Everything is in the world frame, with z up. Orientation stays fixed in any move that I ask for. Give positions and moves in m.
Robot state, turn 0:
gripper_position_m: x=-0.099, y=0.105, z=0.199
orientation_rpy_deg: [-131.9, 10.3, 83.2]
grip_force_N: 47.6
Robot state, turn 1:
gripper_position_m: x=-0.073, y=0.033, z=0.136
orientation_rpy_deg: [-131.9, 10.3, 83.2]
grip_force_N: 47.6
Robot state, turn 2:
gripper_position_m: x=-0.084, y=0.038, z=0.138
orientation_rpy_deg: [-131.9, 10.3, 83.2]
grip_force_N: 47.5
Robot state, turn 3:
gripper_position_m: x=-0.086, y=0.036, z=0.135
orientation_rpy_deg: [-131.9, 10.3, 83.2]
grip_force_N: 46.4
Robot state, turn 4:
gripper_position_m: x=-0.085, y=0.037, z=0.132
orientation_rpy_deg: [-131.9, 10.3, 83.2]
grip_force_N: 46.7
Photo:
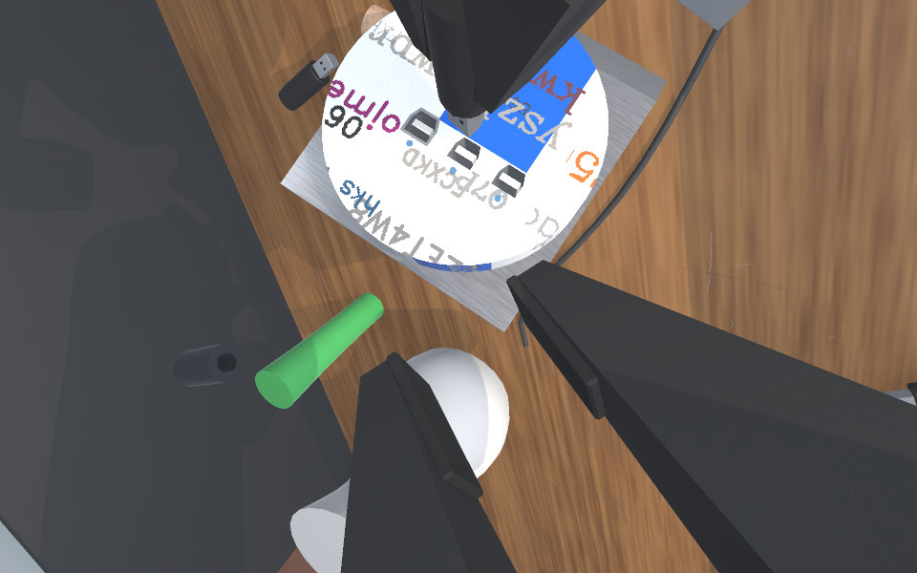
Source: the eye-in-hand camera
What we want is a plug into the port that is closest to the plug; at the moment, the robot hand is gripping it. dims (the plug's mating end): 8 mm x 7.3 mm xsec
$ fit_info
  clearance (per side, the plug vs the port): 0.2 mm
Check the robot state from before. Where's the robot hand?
x=-0.085, y=0.037, z=0.132
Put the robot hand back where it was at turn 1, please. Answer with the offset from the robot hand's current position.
x=0.012, y=-0.004, z=0.004
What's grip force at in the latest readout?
46.7 N
